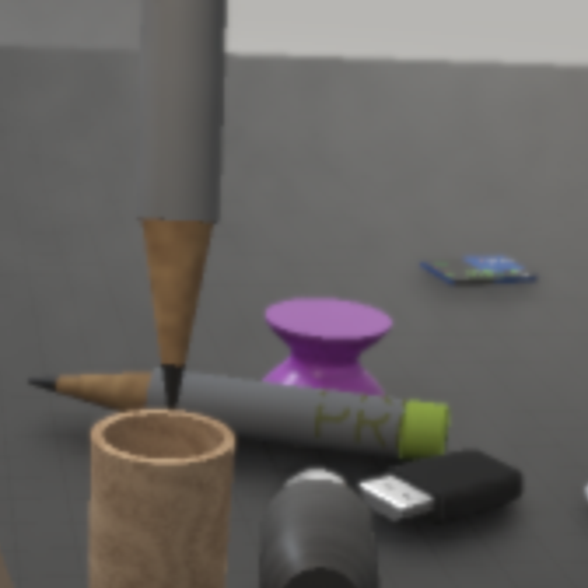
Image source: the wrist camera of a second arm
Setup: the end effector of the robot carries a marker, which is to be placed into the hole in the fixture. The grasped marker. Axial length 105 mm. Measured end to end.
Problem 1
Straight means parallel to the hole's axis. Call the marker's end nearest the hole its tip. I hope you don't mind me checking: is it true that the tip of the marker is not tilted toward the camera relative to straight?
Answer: No
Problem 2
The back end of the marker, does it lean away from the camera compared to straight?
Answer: Yes
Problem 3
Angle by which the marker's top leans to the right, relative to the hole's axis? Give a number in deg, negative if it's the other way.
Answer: -0.4
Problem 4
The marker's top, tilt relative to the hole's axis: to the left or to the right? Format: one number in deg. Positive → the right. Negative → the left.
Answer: -0.4
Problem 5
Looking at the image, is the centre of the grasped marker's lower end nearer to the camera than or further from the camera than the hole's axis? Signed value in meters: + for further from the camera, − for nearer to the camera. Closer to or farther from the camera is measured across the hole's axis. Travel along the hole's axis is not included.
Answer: 0.007
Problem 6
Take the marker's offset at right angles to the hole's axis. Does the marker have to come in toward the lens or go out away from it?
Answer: in
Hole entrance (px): (163, 435)
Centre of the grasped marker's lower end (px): (171, 410)
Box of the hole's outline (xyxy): [102, 413, 223, 459]
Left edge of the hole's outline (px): (102, 433)
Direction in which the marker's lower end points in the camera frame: [-0.04, 0.99, 0.17]
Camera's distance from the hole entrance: 26.4 cm
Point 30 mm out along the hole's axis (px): (169, 264)
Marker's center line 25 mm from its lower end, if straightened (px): (177, 271)
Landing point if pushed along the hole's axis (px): (171, 420)
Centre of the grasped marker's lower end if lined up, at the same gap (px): (163, 425)
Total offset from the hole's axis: 0.007 m
